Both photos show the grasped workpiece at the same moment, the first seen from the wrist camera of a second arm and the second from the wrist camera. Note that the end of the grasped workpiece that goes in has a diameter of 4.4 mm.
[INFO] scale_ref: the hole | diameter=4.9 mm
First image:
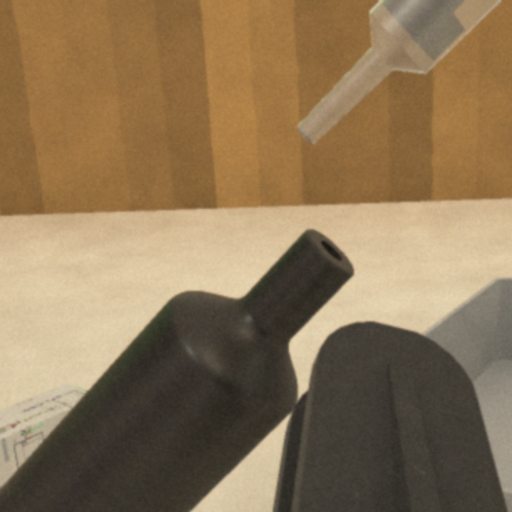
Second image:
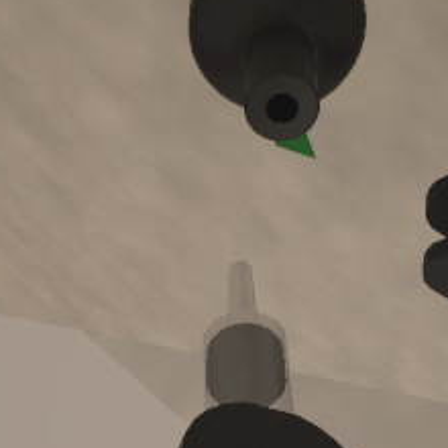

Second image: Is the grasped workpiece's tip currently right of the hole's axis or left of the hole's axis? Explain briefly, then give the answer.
Tip at (240, 270), hole at (282, 108)
Gap along the axis ≈ 13.5 mm
Pushed straight in, it lands at (240, 219)
Its miss has a component of 45.3 px left
Scale that way ≈ 6.45 px/mm
Offset = 45.3 / 6.45 = 7.0 mm
=> Left

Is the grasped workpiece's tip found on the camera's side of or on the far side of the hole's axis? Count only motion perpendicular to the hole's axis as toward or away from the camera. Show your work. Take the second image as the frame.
The second image: tip at (240, 270), hole at (282, 108)
The first image: tip at (305, 135), hole at (331, 250)
Let g be the gap along the axis, d the offset away from the second image's camera, and s the offset to the right in the second image
s ≈ -7.0 mm
In the second image it looks 22.9 mm out along the axis: 0.48 g + 0.88 d + 0.04 s = 22.9
In the first image it looks 9.6 mm out along the axis: 0.97 g - 0.22 d - 0.11 s = 9.6
Solving: g = 13.4 mm, d = 19.0 mm
=> Far side

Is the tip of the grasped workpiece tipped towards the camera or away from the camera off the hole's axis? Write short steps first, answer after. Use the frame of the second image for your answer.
If it were straight, the grasped workpiece would be seen about 37° from end-on
It's seen about 33° from end-on
Its back end leans 37 - 33 = 4° towards the camera, so its tip points away from the camera
=> Away

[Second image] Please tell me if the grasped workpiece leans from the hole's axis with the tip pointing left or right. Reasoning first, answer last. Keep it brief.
Tip at (240, 270)
30 mm back along its center line: (247, 397)
If it were straight, that would be at (241, 408)
The difference has a component of 7.1 px right
At about 7.61 px/mm, that's 7.1 / 7.61 = 0.9 mm
Its back end leans asin(0.9 / 30) = 2° that way, so its tip points left
=> Left
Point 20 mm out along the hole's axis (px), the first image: (413, 164)
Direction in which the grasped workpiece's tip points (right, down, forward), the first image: [-0.72, 0.65, 0.26]
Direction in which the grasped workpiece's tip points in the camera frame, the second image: [0.00, -0.67, 0.74]
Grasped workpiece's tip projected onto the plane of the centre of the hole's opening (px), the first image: (246, 200)
